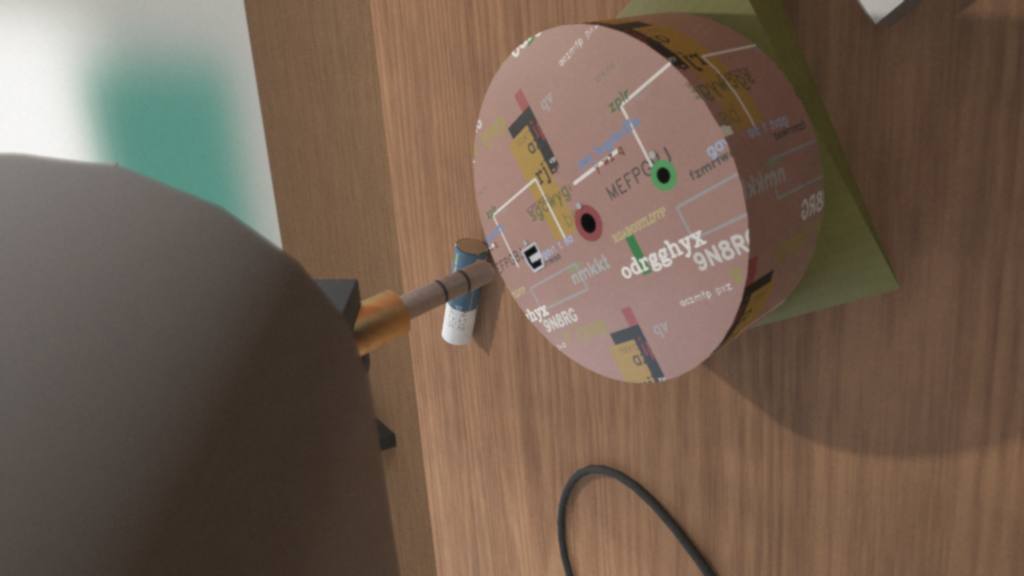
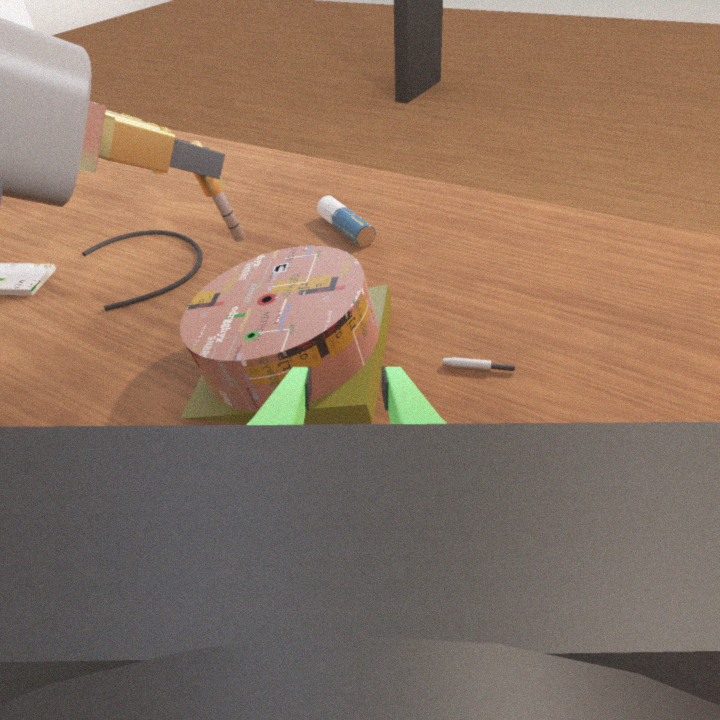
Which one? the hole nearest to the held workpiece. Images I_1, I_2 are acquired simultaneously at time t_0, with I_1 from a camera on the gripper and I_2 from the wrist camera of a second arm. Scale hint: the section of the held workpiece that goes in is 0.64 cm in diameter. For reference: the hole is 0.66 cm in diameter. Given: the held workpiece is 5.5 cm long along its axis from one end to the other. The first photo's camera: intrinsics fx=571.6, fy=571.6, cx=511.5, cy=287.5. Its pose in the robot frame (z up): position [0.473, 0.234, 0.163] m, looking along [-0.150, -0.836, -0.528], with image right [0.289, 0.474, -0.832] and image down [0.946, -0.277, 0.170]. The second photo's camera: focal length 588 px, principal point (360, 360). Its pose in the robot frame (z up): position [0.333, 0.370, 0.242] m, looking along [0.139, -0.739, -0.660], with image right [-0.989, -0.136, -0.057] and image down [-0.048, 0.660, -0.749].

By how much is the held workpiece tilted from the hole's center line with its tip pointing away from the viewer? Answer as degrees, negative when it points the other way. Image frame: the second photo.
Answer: 3

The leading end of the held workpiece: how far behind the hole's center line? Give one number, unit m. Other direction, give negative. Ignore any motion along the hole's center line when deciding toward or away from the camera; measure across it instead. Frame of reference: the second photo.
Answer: 0.0017

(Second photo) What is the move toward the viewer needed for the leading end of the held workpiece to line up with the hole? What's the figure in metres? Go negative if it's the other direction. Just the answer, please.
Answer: 0.0017
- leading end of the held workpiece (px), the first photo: (488, 269)
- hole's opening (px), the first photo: (588, 223)
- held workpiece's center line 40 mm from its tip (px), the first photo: (359, 329)
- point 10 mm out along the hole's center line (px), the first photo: (565, 232)
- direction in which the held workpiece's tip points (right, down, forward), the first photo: [0.71, -0.36, 0.61]
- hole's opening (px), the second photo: (266, 299)
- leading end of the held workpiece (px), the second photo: (240, 239)
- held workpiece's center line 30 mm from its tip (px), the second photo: (215, 190)
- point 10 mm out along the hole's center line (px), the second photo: (260, 285)
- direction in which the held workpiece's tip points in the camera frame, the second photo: [0.29, 0.69, 0.67]
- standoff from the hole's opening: 0.0390 m
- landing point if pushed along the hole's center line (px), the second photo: (265, 298)
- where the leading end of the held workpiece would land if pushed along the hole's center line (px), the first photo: (587, 228)
